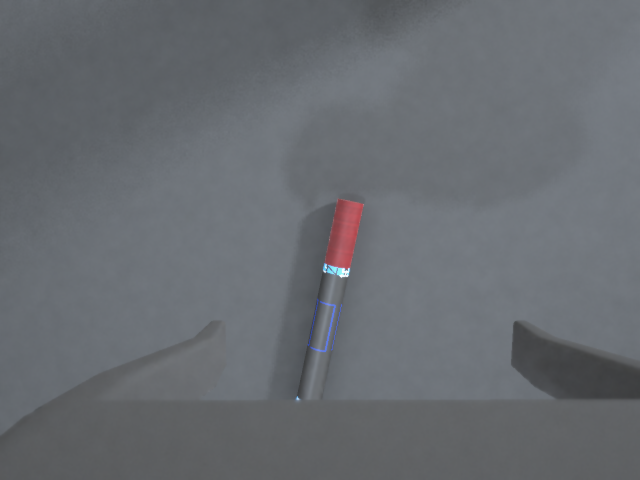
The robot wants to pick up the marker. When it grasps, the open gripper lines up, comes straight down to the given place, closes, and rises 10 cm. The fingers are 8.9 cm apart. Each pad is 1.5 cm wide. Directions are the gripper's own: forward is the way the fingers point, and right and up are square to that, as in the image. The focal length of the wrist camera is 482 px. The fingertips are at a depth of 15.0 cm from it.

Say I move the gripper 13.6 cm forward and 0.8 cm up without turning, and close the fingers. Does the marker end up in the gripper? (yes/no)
no
